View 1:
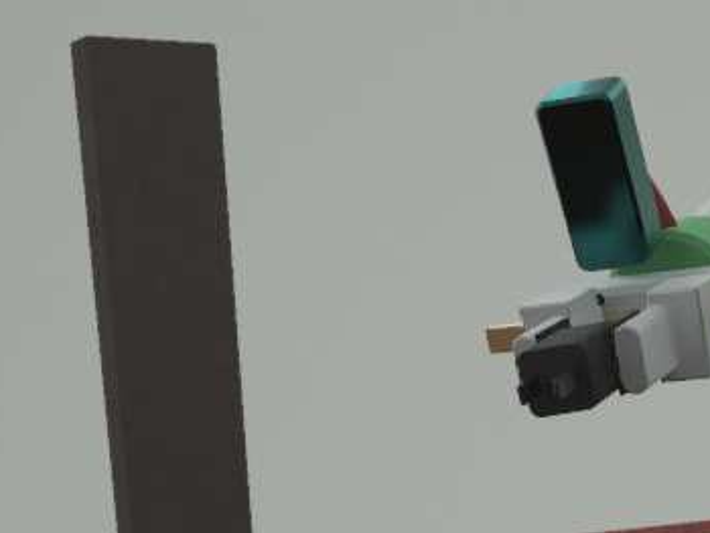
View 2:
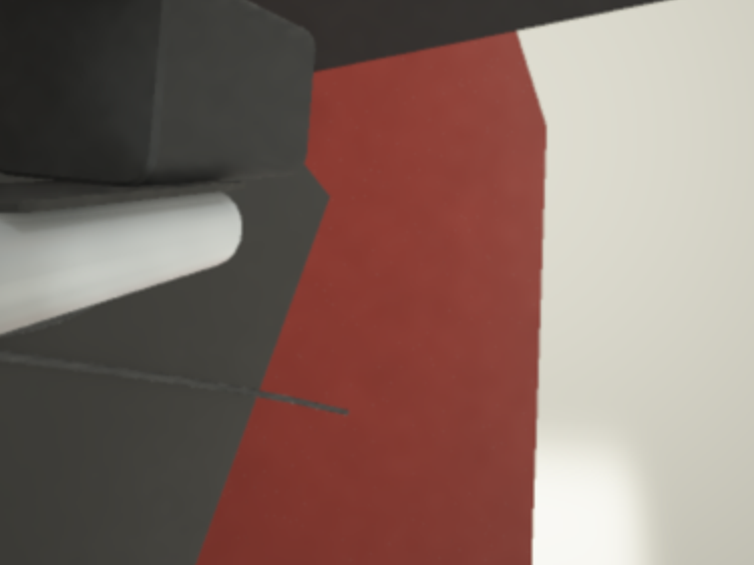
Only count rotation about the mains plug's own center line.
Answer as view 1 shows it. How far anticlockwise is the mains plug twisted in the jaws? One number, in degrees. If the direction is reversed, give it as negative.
+4
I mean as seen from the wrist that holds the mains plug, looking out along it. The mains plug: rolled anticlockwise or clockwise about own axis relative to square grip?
Clockwise
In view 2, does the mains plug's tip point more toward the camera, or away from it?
Away
